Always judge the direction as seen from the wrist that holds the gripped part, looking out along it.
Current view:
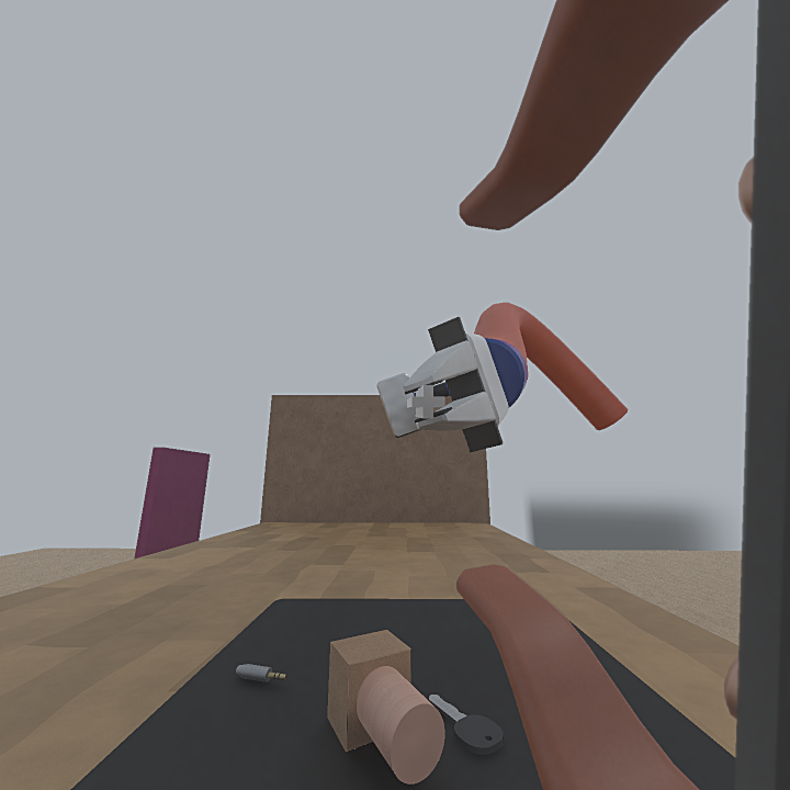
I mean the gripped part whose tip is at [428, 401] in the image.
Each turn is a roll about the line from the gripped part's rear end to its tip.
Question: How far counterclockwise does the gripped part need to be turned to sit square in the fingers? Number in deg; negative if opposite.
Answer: -19
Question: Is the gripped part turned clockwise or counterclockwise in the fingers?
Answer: Counterclockwise
